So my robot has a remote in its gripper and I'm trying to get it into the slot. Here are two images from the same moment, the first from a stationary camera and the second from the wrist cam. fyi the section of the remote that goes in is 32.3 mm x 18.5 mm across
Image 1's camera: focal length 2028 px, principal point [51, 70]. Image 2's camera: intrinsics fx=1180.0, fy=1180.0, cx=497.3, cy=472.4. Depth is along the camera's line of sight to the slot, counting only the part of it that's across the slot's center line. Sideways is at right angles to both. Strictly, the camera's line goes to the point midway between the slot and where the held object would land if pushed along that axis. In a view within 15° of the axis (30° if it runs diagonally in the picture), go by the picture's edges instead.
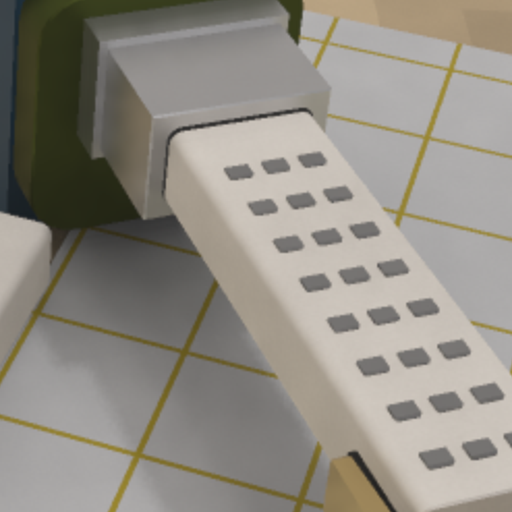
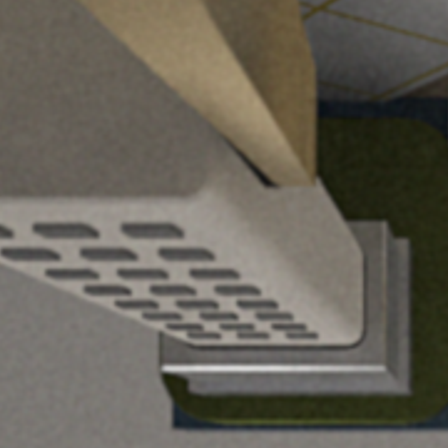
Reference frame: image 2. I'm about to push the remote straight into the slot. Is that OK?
Yes. It's lined up and straight, so slide it straight in.
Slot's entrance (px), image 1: [237, 155]
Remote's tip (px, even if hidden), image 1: [237, 156]
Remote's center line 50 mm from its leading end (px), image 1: [341, 304]
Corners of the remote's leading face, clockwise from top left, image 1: [171, 133], [310, 111], [301, 179], [165, 202]
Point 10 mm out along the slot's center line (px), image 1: [256, 182]
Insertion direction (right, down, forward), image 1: [-0.32, -0.53, 0.78]
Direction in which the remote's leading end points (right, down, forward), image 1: [-0.32, -0.53, 0.78]
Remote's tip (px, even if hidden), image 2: [273, 293]
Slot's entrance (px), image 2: [273, 295]
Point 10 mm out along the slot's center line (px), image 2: [262, 286]
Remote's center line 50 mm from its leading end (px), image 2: [203, 237]
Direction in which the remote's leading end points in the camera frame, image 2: [0.00, 0.00, 1.00]
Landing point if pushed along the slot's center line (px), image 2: [273, 293]
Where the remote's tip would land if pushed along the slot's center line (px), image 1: [237, 156]
